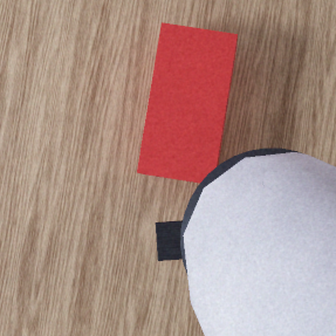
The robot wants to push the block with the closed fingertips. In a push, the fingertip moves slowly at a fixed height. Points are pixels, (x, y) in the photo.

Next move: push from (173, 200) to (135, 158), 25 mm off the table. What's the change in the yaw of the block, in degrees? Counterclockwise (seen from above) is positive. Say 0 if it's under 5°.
-20
